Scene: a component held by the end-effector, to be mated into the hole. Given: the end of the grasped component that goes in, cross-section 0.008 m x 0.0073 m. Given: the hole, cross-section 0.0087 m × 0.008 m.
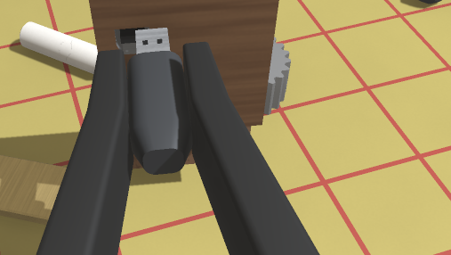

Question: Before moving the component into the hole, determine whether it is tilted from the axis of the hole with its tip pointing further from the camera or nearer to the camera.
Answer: Further

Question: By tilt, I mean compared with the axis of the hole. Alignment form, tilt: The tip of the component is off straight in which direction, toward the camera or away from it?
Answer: The tip is off straight by 2.4° away from the camera.

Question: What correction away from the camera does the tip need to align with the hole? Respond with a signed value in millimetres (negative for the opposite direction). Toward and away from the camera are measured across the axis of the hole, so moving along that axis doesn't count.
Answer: 0.1

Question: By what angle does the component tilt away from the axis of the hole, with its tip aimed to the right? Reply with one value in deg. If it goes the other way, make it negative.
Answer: 0.0

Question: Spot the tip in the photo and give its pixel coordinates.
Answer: [152, 40]

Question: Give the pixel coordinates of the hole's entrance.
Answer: [133, 41]

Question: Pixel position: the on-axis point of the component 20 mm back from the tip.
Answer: [157, 92]

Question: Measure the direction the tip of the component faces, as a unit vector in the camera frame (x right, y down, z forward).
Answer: [-0.08, -0.75, 0.65]

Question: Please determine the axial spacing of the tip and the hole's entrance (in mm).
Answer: 0.3

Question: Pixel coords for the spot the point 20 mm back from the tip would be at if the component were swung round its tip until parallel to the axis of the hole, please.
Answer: [157, 94]

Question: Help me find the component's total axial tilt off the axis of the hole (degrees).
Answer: 2.4
